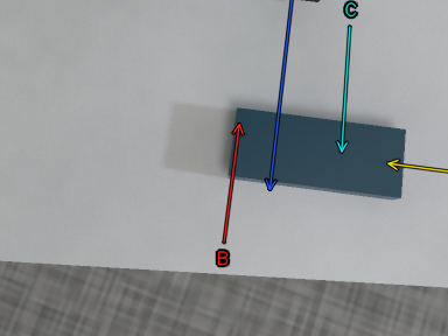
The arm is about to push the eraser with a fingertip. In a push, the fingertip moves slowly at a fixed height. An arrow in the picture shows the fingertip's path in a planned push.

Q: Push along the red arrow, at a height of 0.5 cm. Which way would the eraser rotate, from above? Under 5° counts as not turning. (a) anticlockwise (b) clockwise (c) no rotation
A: b
